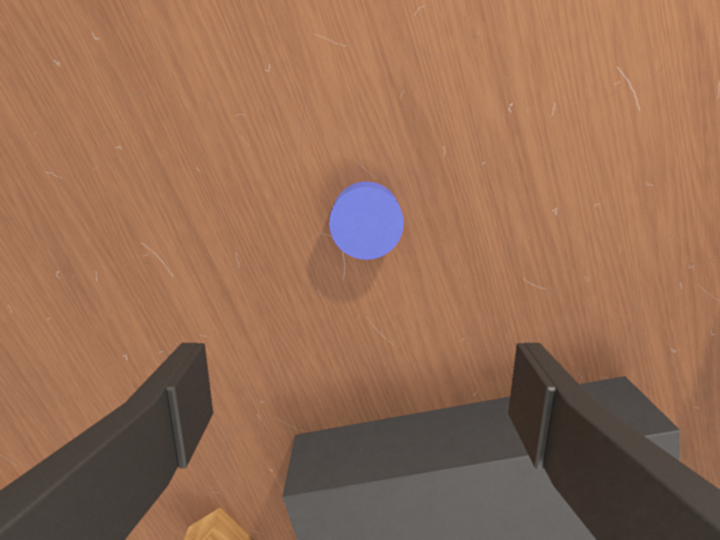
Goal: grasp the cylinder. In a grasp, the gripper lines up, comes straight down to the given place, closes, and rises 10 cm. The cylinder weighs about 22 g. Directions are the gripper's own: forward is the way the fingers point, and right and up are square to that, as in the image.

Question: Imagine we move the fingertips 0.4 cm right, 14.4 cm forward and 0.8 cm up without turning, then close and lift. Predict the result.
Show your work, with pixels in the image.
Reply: Open fingertips: (297, 223) and (437, 223)
Their height above the table: 1.3 cm
Way in: clear.
The fingers overlap it by 0.8 cm from their tips.
Width at the pads: 3.8 cm
Once gripped, the pads press on it head-on.
Weight: about 22 g
Center of mass: (366, 220), 0.1 cm horizontally from the middle of where it's gripped
The pads can hold that.
Answer: It's held firmly, and lifts cleanly.
